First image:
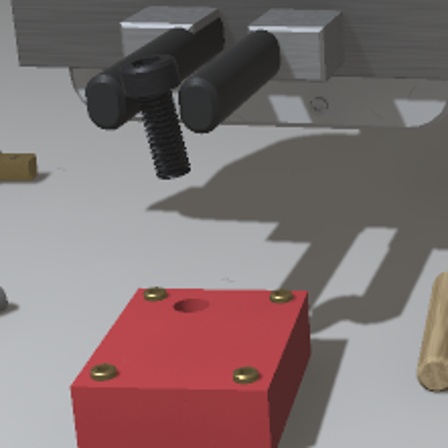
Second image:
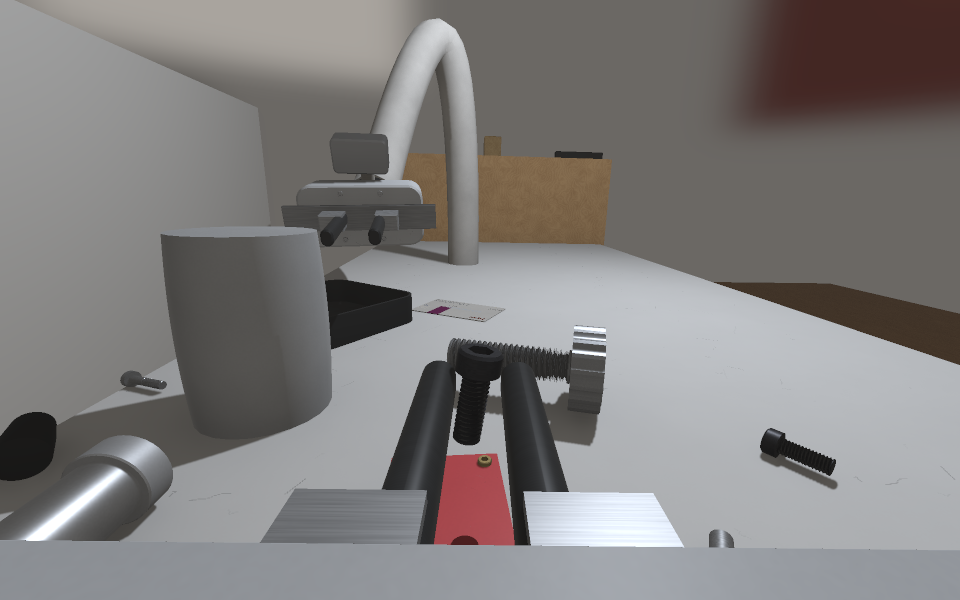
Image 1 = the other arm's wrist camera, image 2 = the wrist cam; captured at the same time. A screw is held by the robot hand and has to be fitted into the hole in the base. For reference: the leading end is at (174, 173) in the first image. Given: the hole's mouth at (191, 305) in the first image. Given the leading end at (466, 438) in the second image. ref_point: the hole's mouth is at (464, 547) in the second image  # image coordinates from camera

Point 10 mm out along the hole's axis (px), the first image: (187, 265)
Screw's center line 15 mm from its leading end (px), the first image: (158, 109)
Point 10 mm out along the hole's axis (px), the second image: (464, 518)
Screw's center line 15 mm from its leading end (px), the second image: (474, 388)
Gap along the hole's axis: 34 mm
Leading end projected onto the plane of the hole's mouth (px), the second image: (465, 537)
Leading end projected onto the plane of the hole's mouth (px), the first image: (186, 311)
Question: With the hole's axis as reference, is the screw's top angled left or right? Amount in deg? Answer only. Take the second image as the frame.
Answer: 8° right
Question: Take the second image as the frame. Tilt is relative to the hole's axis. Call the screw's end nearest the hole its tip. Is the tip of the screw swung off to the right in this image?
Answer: No.
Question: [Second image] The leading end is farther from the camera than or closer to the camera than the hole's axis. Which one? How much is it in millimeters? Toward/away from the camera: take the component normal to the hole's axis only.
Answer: 3 mm farther
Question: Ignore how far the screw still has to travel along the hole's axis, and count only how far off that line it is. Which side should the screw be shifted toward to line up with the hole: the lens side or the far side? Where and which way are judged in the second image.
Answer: the lens side
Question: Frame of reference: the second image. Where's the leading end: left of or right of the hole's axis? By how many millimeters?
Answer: 0 mm
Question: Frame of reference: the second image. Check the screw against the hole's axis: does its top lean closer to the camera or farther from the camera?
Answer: Farther
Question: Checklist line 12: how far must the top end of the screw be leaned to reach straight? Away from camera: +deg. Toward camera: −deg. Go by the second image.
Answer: -2°
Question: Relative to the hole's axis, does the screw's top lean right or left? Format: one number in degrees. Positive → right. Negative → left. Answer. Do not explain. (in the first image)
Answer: -9
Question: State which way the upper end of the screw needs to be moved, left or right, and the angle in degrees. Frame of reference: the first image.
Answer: Right, 9 degrees
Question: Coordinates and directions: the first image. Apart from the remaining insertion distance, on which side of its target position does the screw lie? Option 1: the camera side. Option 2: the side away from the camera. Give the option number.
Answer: 1
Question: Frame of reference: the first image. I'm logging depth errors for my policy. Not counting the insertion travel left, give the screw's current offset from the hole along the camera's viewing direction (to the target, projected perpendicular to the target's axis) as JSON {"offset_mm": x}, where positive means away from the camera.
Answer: {"offset_mm": -3}
